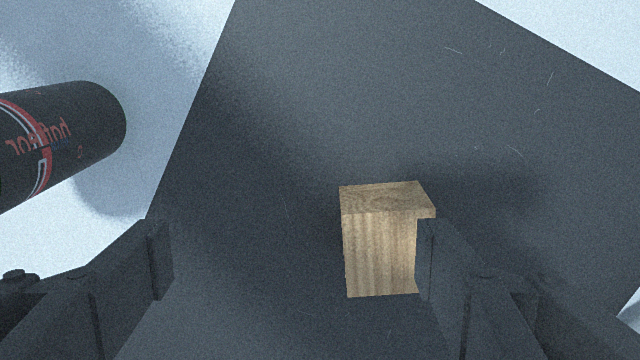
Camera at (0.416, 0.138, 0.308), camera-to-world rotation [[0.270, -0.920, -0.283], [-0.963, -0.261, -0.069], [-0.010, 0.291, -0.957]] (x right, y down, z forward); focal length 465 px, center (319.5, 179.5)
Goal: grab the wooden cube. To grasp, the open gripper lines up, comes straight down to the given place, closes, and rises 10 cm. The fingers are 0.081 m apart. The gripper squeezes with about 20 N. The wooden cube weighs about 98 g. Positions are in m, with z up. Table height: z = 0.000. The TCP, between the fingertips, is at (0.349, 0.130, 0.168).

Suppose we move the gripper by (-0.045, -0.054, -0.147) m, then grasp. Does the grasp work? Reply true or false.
true

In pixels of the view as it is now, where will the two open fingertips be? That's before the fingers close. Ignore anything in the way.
(307, 233) and (428, 233)
